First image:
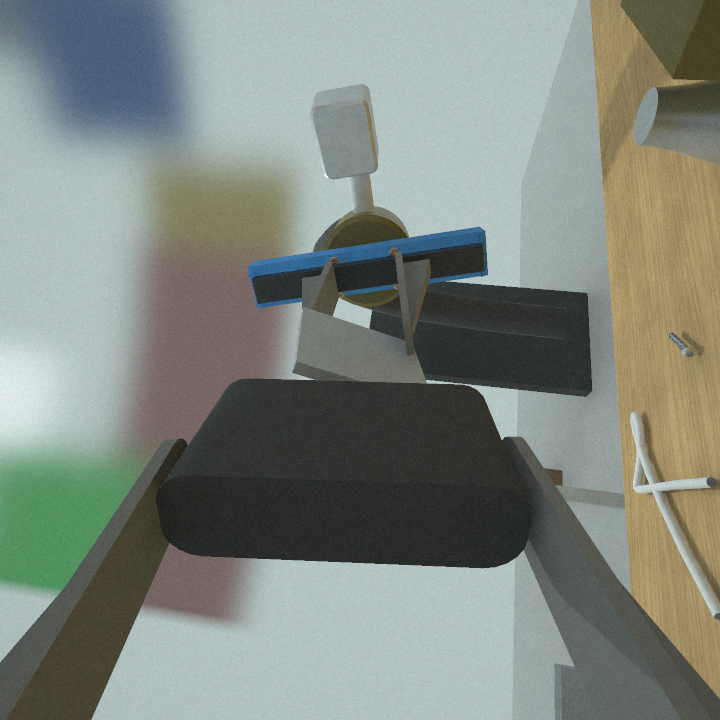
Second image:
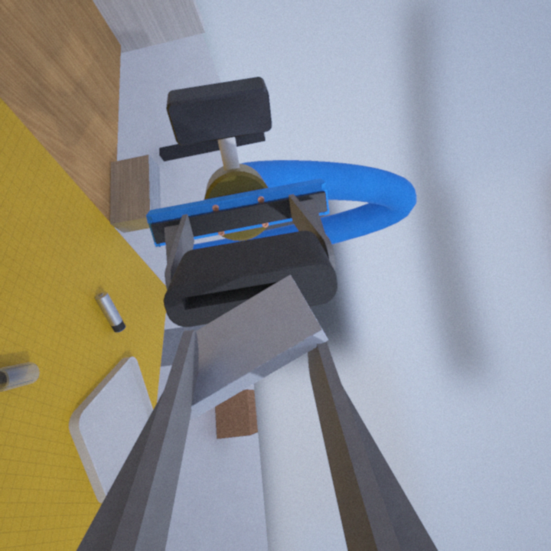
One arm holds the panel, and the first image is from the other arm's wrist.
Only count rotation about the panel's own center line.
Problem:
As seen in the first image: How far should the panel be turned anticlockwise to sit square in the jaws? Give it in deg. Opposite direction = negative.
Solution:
30.2
